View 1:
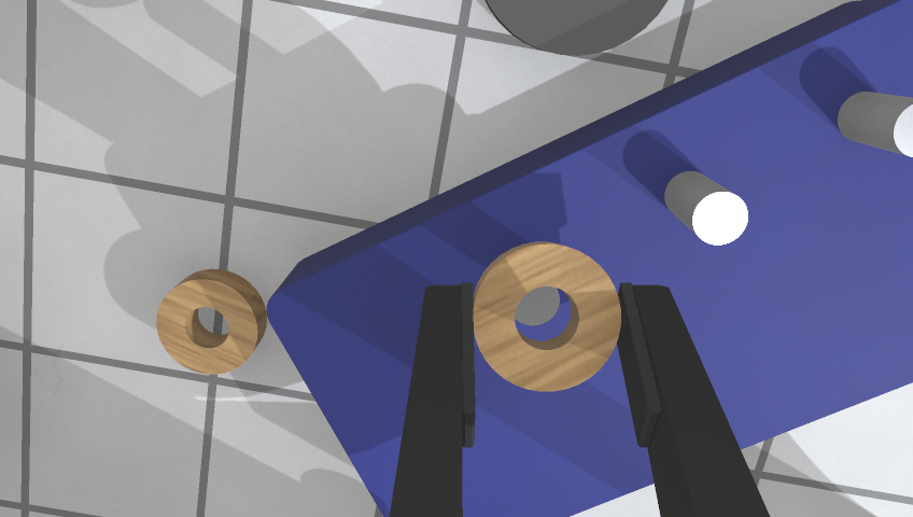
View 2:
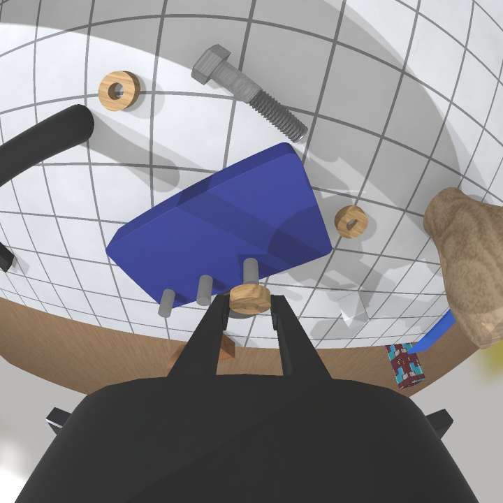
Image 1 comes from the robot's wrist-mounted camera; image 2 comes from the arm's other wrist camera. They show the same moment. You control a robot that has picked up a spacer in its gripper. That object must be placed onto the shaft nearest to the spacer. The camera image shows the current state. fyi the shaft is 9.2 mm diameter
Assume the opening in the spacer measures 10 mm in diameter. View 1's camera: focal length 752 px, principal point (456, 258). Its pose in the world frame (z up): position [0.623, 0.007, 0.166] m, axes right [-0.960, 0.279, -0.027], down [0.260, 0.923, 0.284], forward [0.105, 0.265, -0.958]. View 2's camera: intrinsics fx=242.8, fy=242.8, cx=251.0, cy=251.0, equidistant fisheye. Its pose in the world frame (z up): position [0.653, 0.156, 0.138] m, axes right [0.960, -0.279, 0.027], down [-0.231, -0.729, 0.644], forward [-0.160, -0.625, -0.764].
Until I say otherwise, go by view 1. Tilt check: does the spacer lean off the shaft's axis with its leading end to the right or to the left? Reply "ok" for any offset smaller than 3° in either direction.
left
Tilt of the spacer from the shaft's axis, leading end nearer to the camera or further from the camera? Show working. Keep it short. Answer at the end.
If it were straight, the spacer would be seen about 21° from end-on
It's seen about 10° from end-on
Its back end leans 21 - 10 = 11° nearer to the camera, so its leading end points further from the camera
=> further
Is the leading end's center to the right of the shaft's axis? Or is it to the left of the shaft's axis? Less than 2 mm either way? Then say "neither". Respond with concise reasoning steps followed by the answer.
Leading end at (541, 311), shaft at (533, 300)
Gap along the axis ≈ 5.6 mm
Pushed straight on, it lands at (538, 299)
Its miss has a component of 5.3 px to the right
Scale that way ≈ 5.77 px/mm
Offset = 5.3 / 5.77 = 0.9 mm
=> neither
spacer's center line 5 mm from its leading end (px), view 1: (544, 315)
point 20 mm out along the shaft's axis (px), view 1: (542, 346)
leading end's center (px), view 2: (250, 293)
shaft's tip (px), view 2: (251, 285)
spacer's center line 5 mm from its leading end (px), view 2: (250, 301)
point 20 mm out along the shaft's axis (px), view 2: (252, 313)
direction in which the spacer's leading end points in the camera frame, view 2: [0.00, -0.80, 0.60]
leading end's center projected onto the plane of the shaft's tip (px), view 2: (249, 286)
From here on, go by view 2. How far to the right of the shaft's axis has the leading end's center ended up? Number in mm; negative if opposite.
-0.9
